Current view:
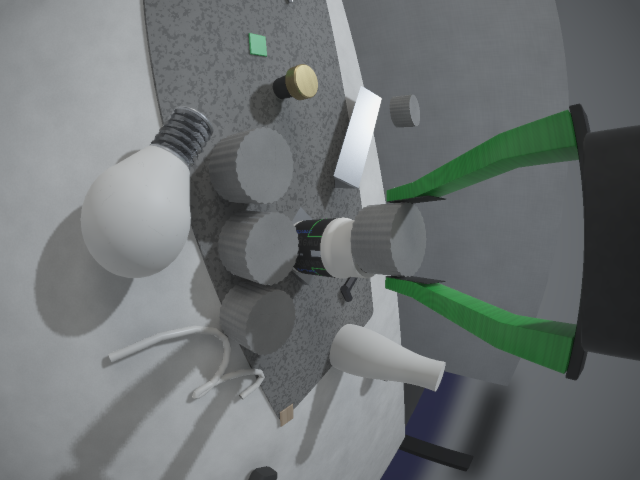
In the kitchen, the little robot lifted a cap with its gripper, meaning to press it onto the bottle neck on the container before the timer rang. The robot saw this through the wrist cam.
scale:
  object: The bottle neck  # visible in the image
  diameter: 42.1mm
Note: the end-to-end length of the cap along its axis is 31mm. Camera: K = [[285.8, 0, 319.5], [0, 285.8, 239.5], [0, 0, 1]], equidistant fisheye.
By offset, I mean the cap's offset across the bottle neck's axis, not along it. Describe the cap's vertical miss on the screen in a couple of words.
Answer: Too far up
